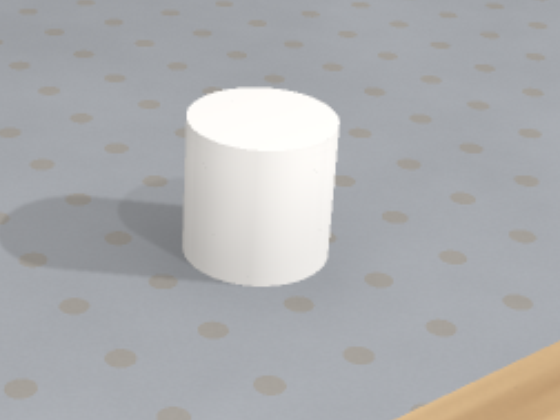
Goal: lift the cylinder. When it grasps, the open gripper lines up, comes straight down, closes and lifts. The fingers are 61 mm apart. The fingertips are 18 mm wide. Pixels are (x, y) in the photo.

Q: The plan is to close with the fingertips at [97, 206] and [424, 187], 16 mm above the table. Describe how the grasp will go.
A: It's held firmly, and lifts cleanly.
